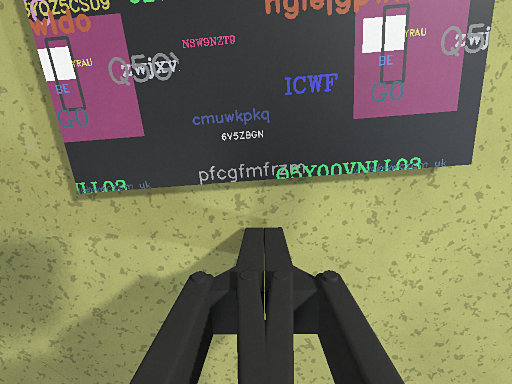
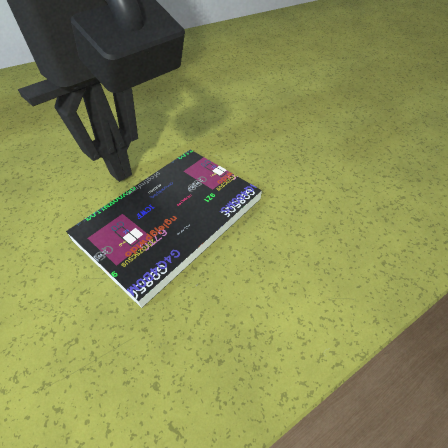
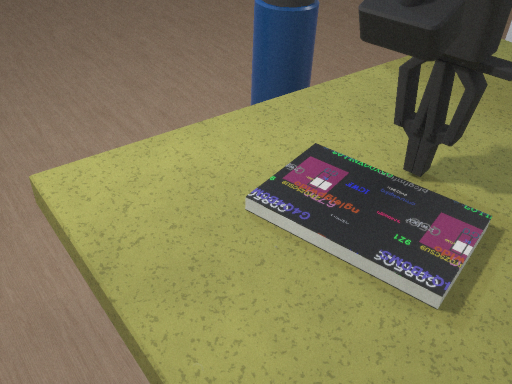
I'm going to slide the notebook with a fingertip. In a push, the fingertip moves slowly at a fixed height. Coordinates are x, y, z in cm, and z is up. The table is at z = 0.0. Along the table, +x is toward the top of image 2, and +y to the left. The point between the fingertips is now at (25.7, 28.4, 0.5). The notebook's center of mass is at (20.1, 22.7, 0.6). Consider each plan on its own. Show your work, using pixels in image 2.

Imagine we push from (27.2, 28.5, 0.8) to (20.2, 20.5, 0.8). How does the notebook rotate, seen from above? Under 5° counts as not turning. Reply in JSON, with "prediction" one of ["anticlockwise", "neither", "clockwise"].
Center of mass: (170, 214)
Path: (122, 162) to (194, 212)
Looking along the push, its line passes 1.5 cm left of the center of mass.
Pushing on the left turns it clockwise.
Answer: {"prediction": "clockwise"}

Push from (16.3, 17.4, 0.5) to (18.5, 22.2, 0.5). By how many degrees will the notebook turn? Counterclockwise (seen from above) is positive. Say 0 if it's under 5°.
Center of mass: (170, 214)
Path: (229, 250) to (173, 229)
Looking along the push, its line passes 1.3 cm left of the center of mass.
Pushing on the left turns it clockwise.
Answer: -8

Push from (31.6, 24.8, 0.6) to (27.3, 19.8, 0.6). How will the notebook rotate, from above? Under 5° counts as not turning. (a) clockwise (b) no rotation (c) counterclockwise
Center of mass: (170, 214)
Path: (163, 138) to (205, 163)
Looking along the push, its line passes 7.3 cm left of the center of mass.
Pushing on the left turns it clockwise.
Answer: a

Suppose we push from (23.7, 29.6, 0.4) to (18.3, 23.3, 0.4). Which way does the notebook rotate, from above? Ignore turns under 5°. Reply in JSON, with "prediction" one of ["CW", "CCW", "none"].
Center of mass: (170, 214)
Path: (104, 188) to (161, 231)
Looking along the push, its line passes 1.8 cm right of the center of mass.
Pushing on the right turns it counterclockwise.
Answer: {"prediction": "CCW"}

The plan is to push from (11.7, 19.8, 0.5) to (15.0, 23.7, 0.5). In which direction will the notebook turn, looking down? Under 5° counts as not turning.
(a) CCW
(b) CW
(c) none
Center of mass: (170, 214)
Path: (197, 303) to (151, 263)
Looking along the push, its line passes 4.5 cm left of the center of mass.
Pushing on the left turns it clockwise.
Answer: b
